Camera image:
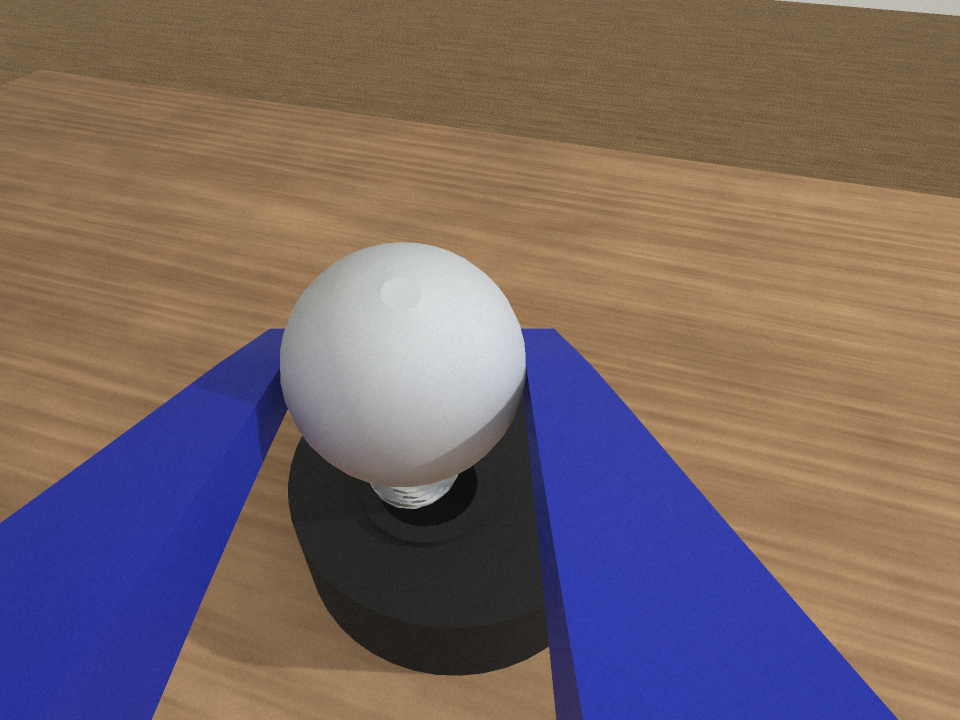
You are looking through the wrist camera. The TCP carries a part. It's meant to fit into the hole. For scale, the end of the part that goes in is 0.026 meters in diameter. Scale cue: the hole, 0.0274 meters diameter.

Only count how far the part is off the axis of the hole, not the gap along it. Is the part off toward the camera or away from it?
away
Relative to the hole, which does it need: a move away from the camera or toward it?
toward
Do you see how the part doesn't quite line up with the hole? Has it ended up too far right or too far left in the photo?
It's ended up too far left.
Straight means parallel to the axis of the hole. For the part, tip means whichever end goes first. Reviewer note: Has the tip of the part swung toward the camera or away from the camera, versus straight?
The tip has swung 17° away from the camera.
